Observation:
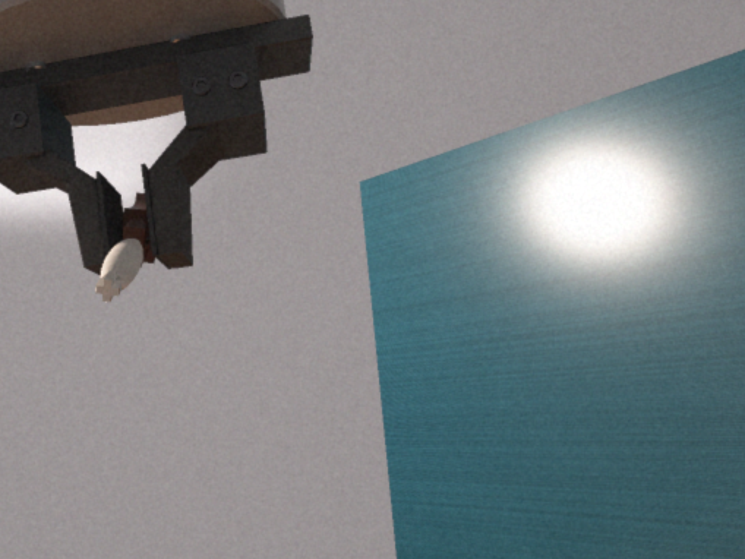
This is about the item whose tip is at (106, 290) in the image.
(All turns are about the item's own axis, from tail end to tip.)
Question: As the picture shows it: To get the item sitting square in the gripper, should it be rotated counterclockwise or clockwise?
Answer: counterclockwise

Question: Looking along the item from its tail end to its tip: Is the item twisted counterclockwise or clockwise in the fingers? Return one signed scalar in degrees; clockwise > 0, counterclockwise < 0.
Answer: -16
